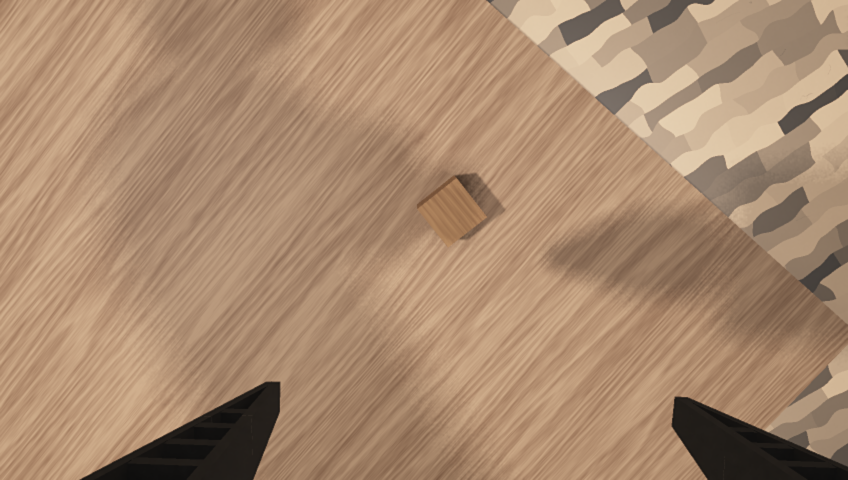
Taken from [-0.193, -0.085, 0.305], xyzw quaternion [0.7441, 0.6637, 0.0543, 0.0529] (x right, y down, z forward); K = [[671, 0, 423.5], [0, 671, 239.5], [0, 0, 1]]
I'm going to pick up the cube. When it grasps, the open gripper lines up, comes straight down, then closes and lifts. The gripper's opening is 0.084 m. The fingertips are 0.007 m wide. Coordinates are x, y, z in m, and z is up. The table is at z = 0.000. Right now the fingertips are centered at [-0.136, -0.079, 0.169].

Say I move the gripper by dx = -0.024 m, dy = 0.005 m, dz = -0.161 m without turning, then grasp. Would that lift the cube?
Yes

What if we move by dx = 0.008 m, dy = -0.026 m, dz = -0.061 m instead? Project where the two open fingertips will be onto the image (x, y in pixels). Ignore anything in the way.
[239, 353] and [514, 363]

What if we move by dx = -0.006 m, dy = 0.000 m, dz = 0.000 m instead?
[275, 368] and [671, 383]
